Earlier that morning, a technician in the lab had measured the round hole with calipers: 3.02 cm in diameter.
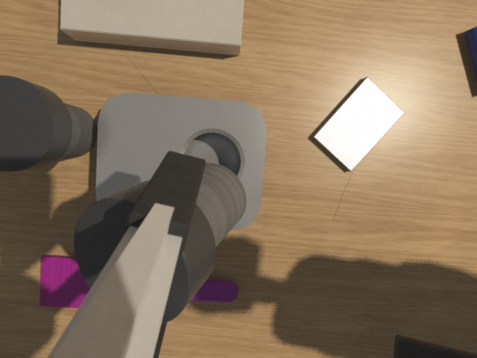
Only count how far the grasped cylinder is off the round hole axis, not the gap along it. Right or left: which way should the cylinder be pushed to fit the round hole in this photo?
It should be pushed to the left.
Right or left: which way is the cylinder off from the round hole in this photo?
It's off to the right.
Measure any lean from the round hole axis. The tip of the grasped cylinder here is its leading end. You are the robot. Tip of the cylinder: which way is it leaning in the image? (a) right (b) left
a
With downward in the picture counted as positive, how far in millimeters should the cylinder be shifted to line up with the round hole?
-14.1 mm
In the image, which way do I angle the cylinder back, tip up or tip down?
Tip down
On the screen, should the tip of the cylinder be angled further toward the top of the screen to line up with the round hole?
No
